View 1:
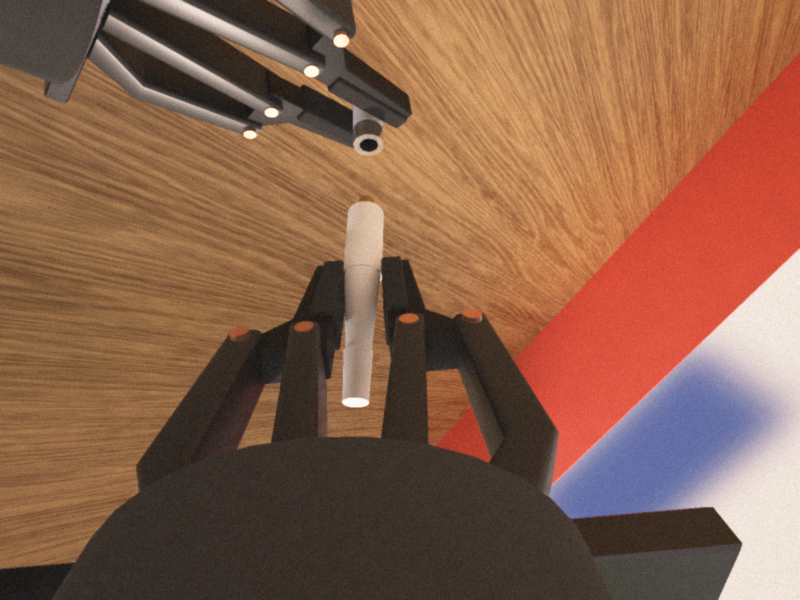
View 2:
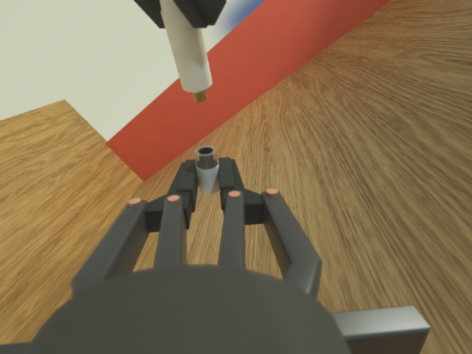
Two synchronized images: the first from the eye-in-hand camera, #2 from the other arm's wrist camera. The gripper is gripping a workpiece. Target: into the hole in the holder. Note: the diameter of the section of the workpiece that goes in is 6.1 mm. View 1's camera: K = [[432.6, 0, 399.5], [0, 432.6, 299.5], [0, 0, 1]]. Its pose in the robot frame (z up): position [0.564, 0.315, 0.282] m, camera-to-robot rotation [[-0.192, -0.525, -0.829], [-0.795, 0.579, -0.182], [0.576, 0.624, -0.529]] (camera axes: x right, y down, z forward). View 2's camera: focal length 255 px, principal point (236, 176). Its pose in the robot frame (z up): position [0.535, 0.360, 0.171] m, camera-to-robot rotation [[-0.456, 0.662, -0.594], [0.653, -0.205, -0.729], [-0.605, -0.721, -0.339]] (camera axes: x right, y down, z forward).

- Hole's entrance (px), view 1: (368, 145)
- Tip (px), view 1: (366, 201)
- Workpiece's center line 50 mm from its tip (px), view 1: (360, 315)
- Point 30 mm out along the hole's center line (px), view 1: (371, 209)
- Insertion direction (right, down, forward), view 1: [-0.06, -0.93, 0.37]
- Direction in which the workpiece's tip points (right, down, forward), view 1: [0.00, -0.83, 0.55]
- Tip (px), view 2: (200, 99)
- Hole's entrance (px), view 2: (205, 150)
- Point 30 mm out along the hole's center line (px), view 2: (198, 90)
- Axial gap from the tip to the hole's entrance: 26.8 mm
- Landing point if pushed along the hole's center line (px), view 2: (206, 151)
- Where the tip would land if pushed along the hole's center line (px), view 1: (364, 144)
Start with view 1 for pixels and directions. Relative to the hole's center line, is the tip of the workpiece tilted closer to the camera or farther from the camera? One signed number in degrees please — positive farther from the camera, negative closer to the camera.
12
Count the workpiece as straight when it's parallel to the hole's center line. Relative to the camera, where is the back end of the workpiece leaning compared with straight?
Toward the camera
